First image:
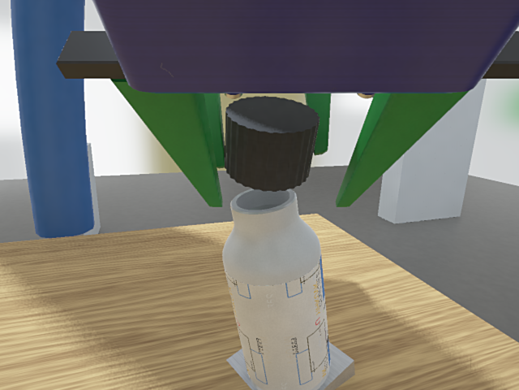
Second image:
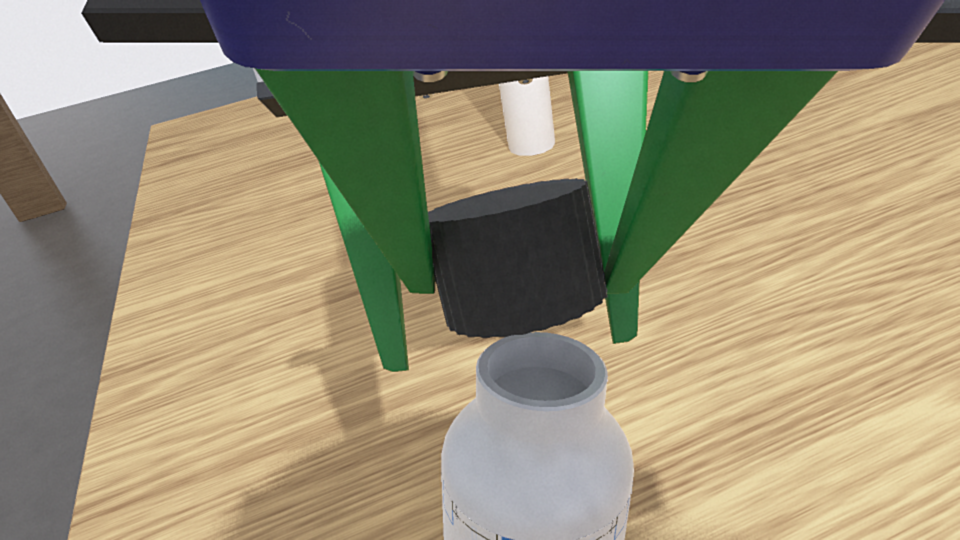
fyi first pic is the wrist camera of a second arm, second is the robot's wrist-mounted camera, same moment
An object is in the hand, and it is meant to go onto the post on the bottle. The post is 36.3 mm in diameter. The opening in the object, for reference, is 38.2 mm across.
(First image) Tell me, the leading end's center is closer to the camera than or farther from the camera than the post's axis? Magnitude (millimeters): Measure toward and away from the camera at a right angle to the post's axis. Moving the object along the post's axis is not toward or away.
3 mm closer
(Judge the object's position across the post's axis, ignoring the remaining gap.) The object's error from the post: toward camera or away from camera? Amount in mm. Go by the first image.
Toward camera, 3 mm.
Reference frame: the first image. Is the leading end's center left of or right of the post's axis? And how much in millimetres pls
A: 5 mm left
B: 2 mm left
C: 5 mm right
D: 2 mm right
C
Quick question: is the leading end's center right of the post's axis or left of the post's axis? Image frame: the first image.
Right
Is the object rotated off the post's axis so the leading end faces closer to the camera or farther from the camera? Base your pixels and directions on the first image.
Farther
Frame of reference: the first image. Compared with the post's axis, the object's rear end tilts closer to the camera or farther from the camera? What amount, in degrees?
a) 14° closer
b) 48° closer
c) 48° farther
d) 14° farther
a
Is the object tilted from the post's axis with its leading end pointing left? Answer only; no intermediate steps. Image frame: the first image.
Yes
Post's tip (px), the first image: (263, 198)
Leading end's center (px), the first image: (267, 167)
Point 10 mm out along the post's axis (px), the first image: (260, 180)
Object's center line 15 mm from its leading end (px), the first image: (269, 140)
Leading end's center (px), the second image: (525, 305)
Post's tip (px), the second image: (541, 366)
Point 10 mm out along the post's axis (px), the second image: (543, 335)
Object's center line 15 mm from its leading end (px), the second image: (514, 252)
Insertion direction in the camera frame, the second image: [0.00, 0.89, 0.46]
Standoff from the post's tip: 18 mm
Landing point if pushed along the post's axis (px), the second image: (523, 361)
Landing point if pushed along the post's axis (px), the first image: (271, 198)
